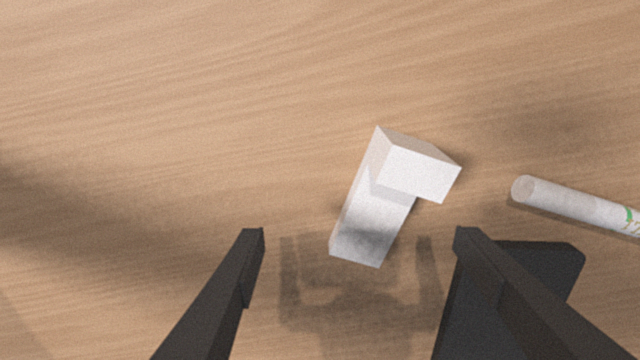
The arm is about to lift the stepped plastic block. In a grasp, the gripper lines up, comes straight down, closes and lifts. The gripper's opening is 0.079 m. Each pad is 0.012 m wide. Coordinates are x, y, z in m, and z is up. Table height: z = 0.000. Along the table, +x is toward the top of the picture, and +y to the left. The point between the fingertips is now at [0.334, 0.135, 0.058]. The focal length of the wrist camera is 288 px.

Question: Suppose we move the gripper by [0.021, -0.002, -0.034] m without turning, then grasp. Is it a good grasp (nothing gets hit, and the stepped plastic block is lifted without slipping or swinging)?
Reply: No

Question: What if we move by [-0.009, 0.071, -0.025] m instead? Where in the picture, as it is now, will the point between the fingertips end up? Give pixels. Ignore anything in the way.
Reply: [214, 223]

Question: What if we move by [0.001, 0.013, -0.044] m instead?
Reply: [326, 191]
